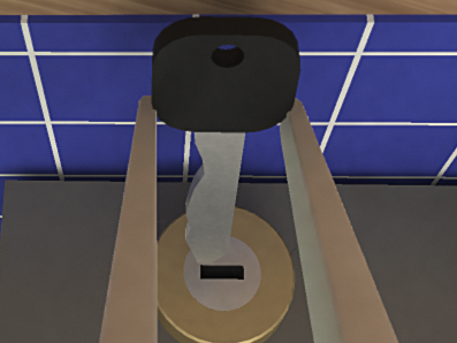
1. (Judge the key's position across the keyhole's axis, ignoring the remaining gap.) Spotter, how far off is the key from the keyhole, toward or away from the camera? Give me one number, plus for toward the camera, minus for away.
+1.1 mm
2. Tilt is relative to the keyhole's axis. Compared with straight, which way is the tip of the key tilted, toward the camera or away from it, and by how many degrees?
Toward the camera, 14°
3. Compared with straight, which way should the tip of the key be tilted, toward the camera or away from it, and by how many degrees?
Away from the camera, 14°
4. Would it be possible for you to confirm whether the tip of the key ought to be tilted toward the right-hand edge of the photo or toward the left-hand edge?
It ought to be tilted toward the left-hand edge.
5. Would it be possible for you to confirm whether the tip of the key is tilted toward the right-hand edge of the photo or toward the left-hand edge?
It is tilted toward the right-hand edge.
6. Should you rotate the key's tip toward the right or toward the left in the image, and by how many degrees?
Toward the left, 3°
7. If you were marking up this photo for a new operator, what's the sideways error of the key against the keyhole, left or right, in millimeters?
Left, 3.5 mm
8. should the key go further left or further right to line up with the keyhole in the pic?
further right
